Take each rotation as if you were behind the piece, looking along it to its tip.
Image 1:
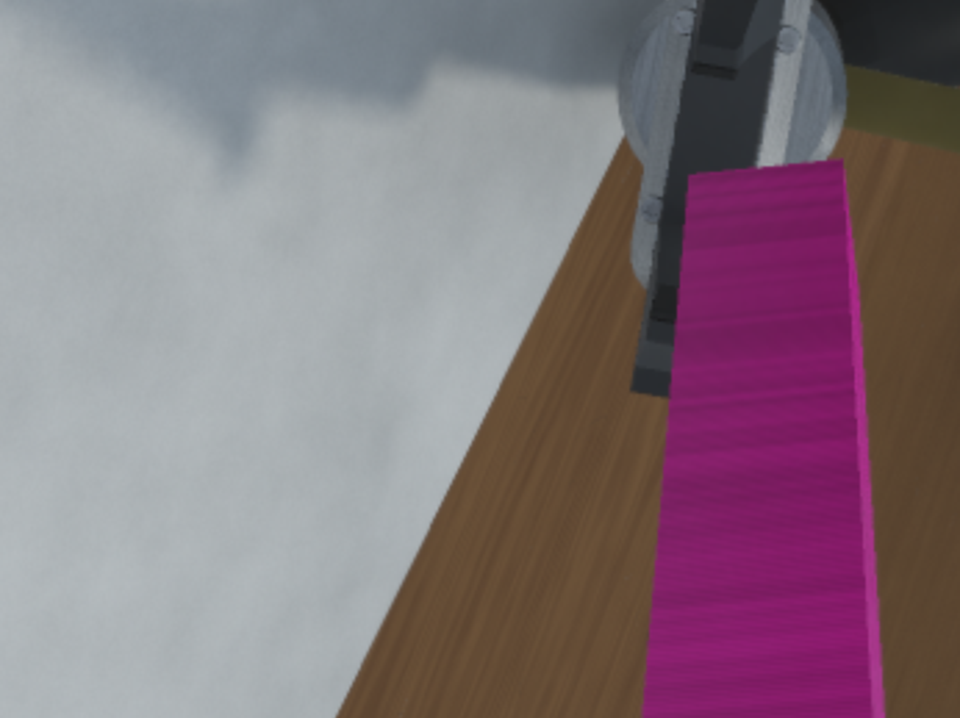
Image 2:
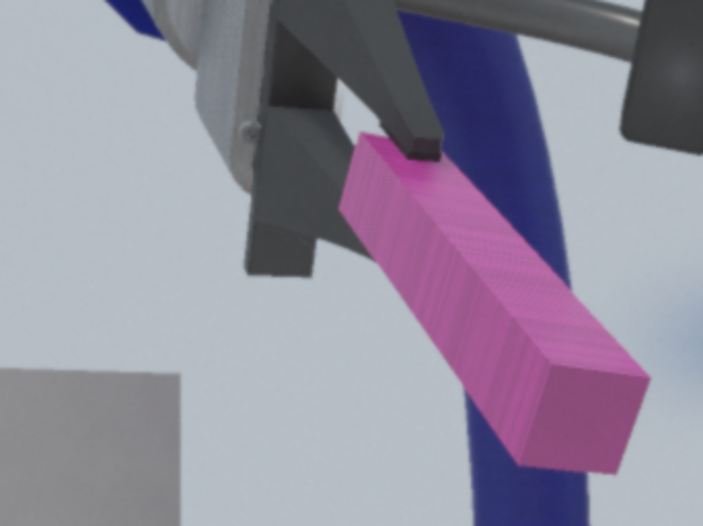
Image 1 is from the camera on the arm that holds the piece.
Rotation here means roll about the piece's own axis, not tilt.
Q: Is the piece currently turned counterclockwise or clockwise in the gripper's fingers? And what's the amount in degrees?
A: Counterclockwise, 7°
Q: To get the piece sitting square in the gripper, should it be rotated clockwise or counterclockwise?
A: Clockwise
